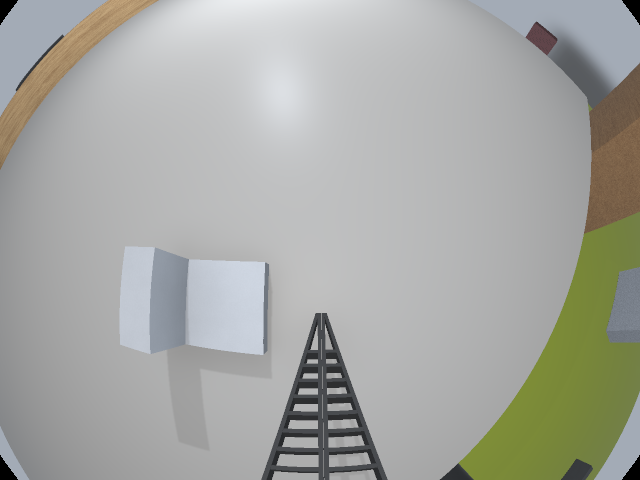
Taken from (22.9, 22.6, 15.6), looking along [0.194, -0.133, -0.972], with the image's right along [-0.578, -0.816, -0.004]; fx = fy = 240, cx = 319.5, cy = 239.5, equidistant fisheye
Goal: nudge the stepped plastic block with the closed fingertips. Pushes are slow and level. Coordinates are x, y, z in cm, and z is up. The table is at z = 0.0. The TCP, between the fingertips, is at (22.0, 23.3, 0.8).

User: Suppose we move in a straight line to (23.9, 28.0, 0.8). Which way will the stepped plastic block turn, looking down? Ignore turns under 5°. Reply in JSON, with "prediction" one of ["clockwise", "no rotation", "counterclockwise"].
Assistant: {"prediction": "clockwise"}
